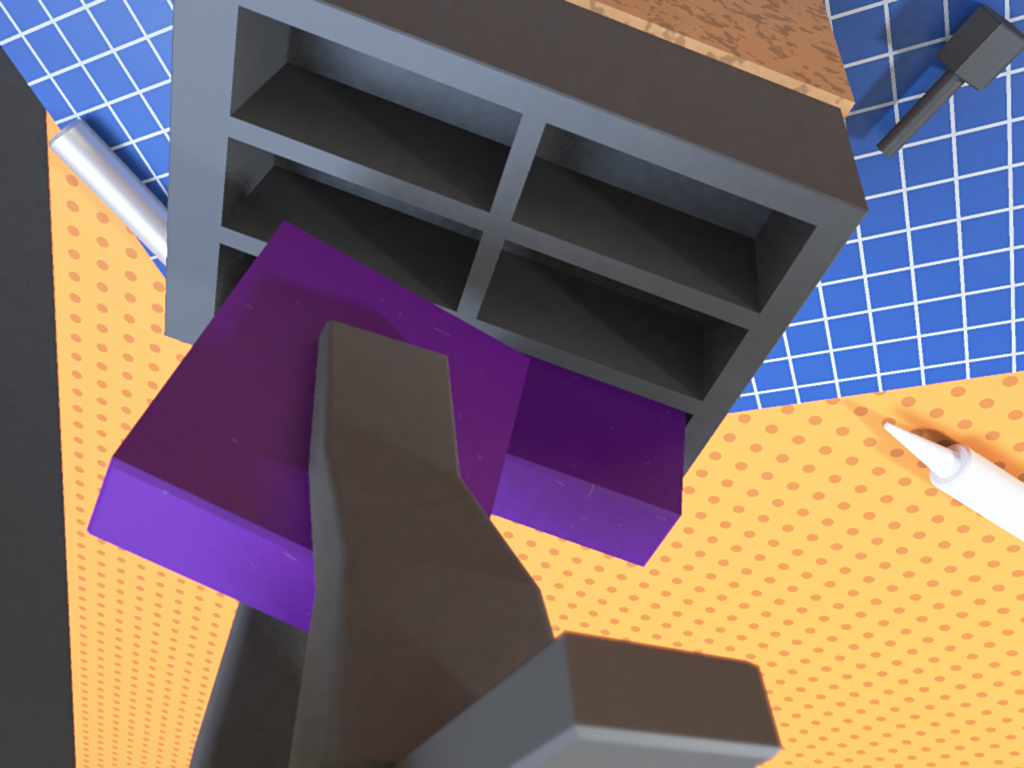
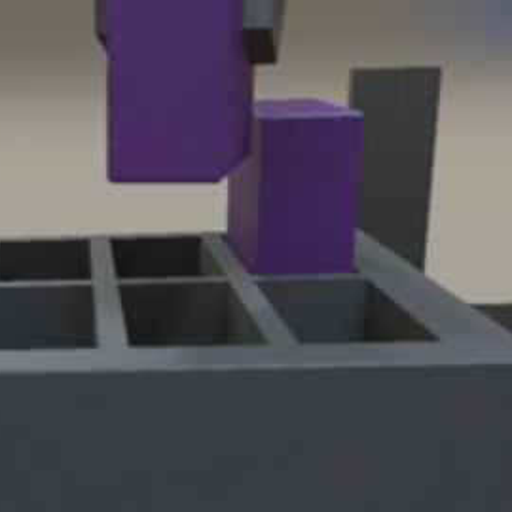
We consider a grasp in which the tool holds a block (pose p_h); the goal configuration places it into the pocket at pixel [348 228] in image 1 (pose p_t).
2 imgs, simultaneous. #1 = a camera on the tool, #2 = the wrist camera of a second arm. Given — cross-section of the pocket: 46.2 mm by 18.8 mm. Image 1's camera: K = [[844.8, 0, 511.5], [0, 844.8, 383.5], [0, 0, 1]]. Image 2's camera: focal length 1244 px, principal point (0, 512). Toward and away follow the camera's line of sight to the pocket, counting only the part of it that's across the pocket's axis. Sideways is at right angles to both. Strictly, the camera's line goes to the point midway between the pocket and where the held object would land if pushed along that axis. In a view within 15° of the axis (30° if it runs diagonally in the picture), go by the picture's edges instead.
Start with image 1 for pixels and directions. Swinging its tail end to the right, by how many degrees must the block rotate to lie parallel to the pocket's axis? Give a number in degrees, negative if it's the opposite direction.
-1
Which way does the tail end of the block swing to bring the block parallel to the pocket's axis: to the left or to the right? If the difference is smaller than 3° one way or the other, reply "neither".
neither
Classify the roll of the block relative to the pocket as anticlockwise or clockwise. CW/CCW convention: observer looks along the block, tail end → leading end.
Clockwise
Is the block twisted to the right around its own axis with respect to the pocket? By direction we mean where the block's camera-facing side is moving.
Yes
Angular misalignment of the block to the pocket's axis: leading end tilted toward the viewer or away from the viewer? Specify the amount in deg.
0°
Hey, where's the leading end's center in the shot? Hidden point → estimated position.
(392, 322)
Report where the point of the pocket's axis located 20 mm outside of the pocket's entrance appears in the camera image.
(307, 290)
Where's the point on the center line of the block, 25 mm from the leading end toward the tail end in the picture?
(343, 427)
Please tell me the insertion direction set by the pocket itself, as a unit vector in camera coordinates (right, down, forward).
[0.18, -0.64, 0.75]
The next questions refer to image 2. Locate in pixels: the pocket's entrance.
(184, 310)
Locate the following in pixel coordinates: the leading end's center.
(185, 169)
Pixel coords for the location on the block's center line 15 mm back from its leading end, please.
(187, 67)
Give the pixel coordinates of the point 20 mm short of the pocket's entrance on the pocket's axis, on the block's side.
(187, 174)
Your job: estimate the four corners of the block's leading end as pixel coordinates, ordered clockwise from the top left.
(111, 183), (158, 158), (246, 158), (218, 184)
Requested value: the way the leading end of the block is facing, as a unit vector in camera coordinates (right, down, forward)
[0.02, 0.94, 0.35]
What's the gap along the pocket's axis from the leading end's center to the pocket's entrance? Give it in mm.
19.2 mm
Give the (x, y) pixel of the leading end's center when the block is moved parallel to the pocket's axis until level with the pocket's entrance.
(182, 292)
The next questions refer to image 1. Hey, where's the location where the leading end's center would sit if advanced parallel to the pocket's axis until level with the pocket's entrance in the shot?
(422, 260)
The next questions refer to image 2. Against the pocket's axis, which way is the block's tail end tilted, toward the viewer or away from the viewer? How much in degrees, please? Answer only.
1° away
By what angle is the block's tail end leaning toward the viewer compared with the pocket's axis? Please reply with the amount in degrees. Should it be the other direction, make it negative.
-1
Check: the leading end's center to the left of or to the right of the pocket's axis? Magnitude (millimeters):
0.3 mm left
